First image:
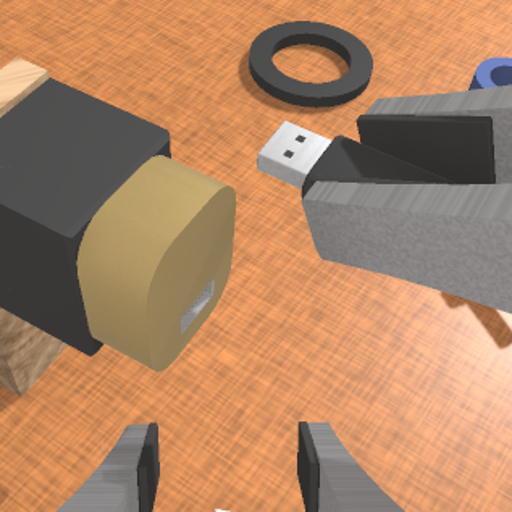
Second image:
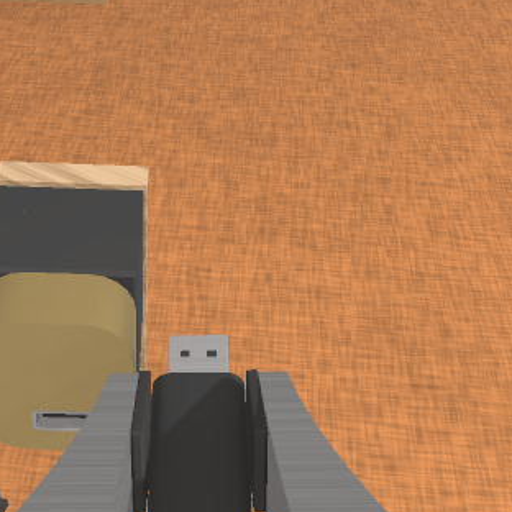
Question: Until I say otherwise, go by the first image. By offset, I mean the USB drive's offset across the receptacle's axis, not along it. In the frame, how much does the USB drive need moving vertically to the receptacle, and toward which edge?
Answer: 38 mm, toward the bottom edge
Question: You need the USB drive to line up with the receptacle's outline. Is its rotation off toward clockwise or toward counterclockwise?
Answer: It's off toward counterclockwise.
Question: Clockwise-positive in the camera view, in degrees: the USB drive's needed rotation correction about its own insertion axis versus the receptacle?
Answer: 3.0°
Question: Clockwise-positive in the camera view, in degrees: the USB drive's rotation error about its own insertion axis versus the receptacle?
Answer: -3.0°
